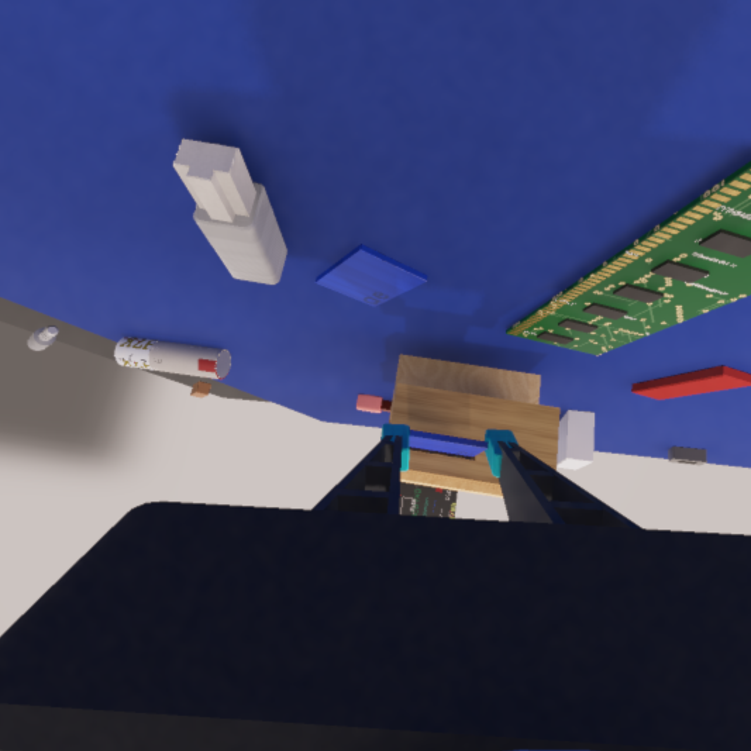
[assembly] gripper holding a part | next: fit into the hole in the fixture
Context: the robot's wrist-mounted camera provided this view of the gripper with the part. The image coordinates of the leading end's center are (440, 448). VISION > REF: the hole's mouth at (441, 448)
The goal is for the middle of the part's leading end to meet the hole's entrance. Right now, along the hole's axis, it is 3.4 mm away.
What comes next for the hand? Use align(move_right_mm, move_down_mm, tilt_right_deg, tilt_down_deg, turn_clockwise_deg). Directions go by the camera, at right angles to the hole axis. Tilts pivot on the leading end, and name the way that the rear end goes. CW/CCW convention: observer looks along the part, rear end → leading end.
align(0.6, -0.5, 0, 0, 0)
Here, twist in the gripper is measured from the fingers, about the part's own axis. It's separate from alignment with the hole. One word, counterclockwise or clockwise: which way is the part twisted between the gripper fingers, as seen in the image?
clockwise
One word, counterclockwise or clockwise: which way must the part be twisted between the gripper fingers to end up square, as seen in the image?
counterclockwise
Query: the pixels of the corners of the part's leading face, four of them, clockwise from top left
(409, 440), (473, 451), (472, 456), (408, 446)
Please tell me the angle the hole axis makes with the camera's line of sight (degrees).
7 degrees
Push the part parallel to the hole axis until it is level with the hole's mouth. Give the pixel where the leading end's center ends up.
(440, 449)
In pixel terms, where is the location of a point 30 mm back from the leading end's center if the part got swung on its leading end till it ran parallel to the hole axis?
(448, 439)
